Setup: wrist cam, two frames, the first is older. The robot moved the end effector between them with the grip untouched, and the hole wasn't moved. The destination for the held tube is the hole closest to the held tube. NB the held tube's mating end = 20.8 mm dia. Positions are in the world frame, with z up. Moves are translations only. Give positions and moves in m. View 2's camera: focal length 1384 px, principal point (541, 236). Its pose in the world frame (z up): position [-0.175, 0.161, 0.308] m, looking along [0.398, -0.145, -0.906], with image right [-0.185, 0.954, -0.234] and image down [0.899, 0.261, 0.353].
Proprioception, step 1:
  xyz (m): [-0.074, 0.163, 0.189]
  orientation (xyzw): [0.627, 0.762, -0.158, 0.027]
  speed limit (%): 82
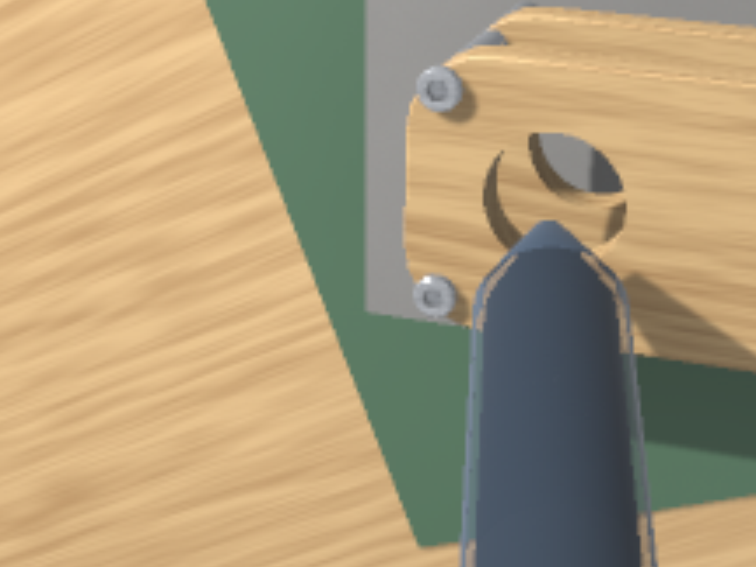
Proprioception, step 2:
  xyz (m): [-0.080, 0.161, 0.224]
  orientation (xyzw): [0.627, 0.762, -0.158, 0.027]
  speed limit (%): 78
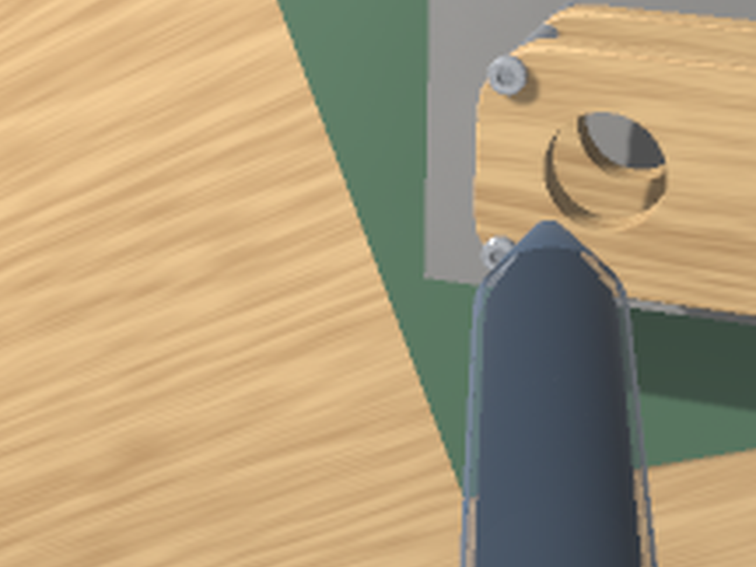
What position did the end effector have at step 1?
[-0.074, 0.163, 0.189]
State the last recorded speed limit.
78%
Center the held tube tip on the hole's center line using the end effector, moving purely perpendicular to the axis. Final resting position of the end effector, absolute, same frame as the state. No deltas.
[-0.075, 0.162, 0.224]
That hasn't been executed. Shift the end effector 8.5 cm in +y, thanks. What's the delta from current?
[0.000, 0.085, 0.000]
